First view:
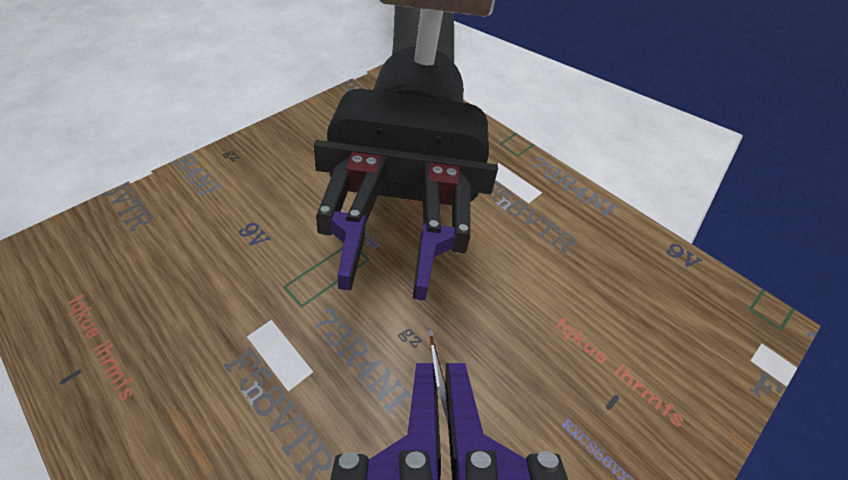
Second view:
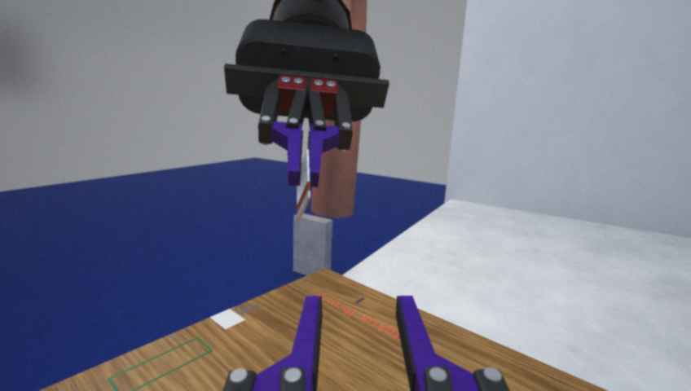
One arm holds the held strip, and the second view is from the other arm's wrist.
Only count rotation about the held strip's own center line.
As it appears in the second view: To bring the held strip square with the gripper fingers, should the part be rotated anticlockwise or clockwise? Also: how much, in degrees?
Anticlockwise, 13°
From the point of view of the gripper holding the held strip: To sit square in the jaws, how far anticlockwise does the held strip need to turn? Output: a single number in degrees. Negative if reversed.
-13
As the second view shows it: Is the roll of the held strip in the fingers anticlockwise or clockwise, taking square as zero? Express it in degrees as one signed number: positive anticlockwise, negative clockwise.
-13
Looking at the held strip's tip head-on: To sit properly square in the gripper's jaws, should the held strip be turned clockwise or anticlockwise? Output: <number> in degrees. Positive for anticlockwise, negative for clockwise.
13
